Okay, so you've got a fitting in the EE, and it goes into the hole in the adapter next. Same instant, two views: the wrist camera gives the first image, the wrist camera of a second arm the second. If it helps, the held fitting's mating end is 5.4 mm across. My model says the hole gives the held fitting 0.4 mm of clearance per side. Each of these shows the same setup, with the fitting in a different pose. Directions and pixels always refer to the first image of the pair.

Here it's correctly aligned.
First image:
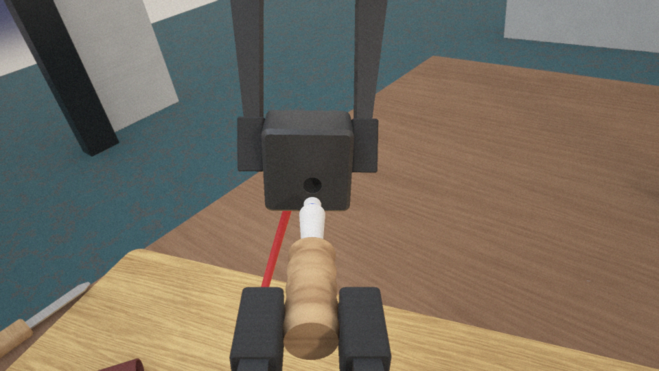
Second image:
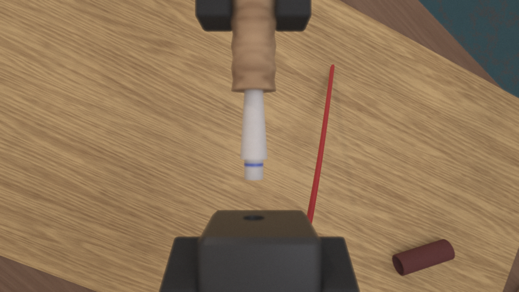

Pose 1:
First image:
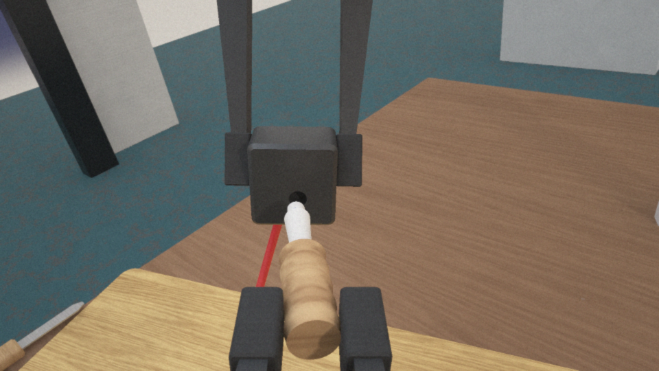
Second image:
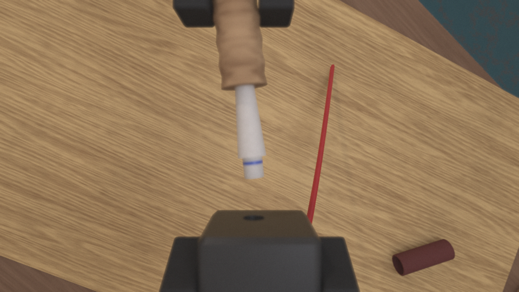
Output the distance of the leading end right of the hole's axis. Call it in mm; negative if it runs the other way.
-0.5
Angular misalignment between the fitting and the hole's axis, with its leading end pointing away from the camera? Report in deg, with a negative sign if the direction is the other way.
-0.2
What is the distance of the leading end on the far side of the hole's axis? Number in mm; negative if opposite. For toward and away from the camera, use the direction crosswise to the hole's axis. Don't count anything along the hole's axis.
-3.5
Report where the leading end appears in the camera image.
(295, 208)
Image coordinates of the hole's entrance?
(297, 199)
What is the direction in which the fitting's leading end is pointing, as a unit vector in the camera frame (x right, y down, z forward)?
[-0.14, -0.48, 0.87]
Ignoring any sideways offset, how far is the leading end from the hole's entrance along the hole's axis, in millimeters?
12.0 mm
